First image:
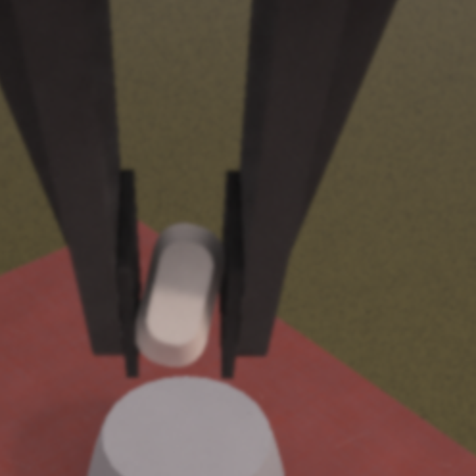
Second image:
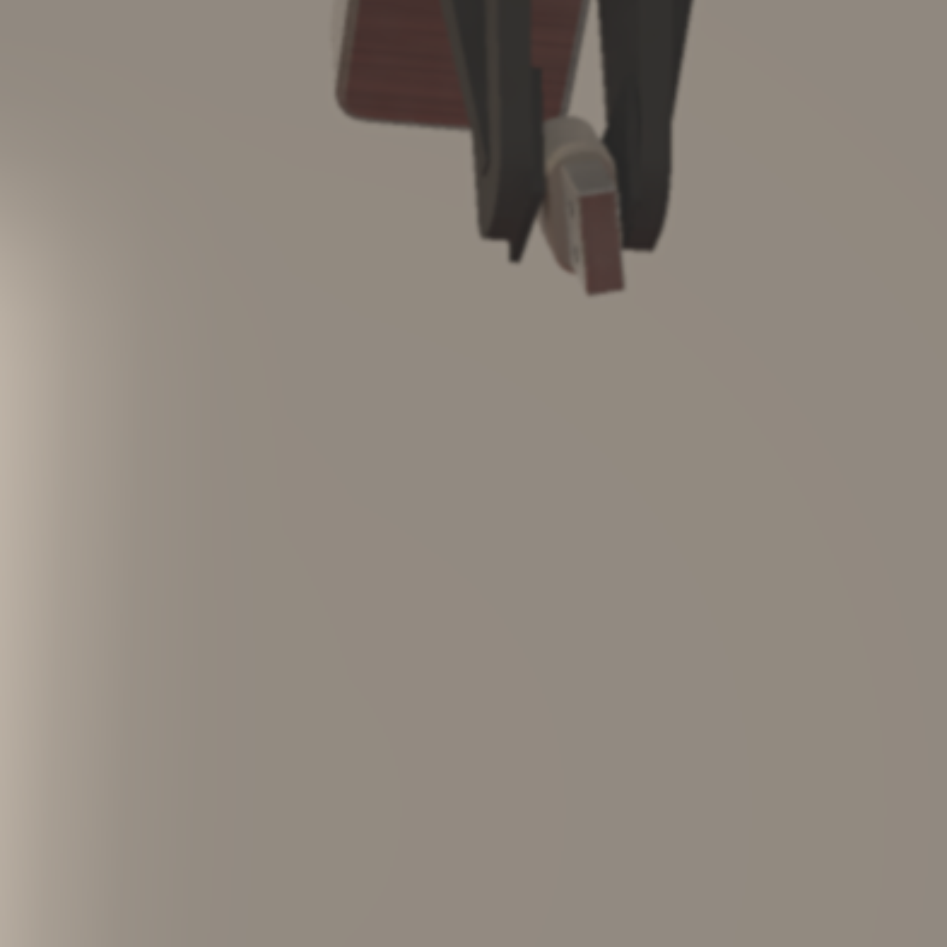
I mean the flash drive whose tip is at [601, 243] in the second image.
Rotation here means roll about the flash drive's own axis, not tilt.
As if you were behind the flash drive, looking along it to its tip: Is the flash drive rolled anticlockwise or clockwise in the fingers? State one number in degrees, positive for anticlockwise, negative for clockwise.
-14
